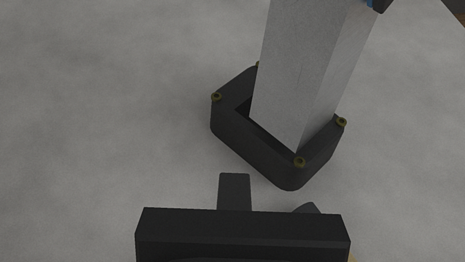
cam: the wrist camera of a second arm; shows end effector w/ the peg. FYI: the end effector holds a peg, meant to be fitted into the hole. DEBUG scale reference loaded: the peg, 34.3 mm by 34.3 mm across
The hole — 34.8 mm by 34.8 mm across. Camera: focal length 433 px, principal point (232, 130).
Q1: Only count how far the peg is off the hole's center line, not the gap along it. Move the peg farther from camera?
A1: Yes
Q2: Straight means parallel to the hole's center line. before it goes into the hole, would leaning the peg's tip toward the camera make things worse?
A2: no
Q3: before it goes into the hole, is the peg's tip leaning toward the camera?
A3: no
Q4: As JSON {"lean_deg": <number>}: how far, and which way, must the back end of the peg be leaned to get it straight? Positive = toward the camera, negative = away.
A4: {"lean_deg": -2}
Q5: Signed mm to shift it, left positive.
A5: 11.0 mm
